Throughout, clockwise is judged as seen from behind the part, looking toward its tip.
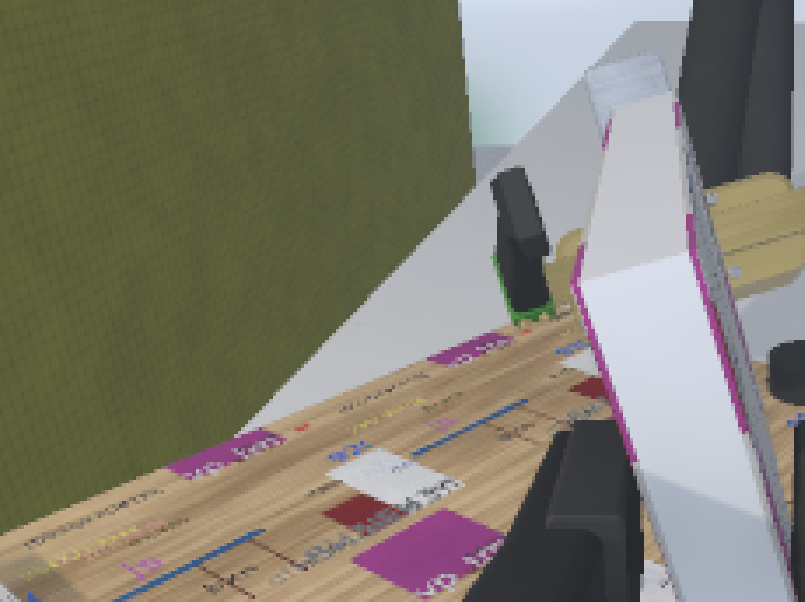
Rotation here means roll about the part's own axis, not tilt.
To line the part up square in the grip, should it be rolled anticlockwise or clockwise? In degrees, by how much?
Clockwise, 15 degrees
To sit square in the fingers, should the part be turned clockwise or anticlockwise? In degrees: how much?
Clockwise, 15 degrees
